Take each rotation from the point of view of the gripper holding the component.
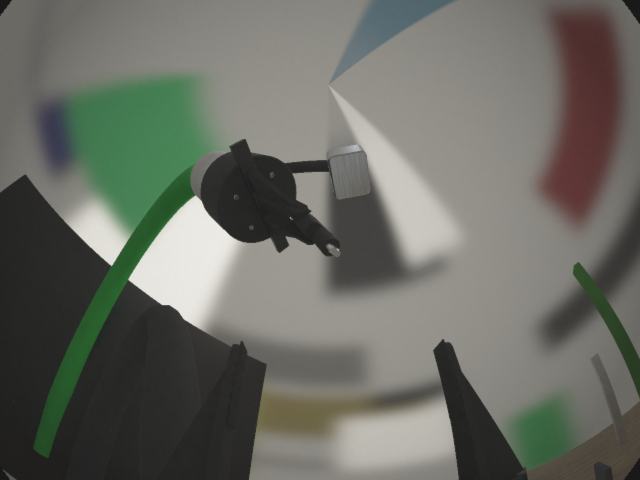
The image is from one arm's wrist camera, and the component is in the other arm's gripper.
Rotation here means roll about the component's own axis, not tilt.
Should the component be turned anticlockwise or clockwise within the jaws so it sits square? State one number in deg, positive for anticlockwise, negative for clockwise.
+28
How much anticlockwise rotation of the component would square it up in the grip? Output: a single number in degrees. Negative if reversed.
+28
